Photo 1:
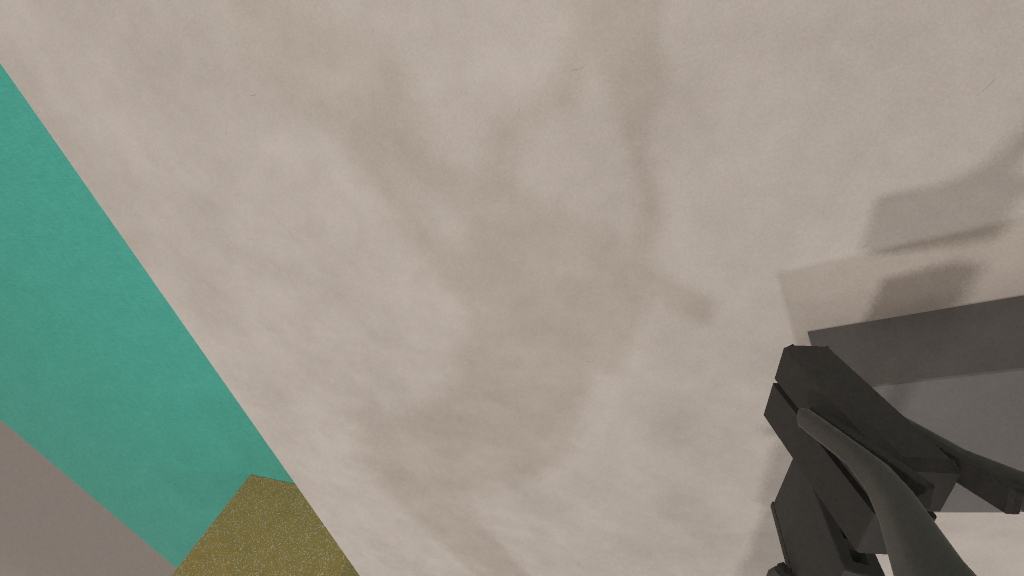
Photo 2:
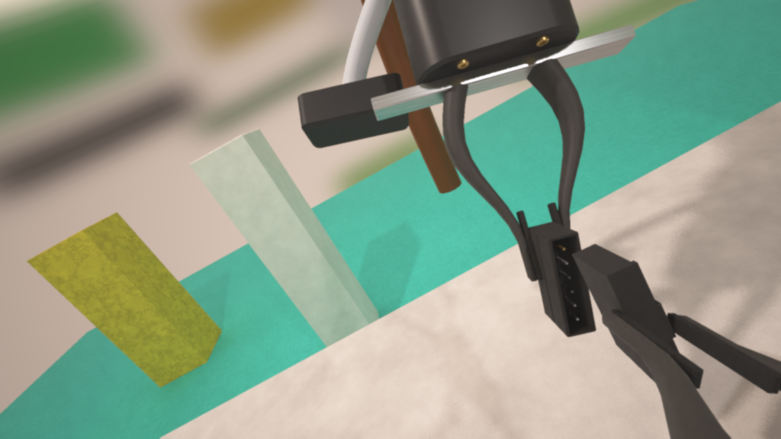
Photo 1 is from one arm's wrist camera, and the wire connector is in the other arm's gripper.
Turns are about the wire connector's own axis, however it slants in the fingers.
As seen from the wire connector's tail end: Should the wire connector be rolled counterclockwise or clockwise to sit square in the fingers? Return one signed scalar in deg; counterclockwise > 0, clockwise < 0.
-31
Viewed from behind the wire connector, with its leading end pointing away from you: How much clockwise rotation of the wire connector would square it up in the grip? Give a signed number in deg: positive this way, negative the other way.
+31
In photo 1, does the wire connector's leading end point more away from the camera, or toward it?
toward
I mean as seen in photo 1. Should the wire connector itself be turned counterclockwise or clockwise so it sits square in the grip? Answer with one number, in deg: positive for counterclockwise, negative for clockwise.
+31
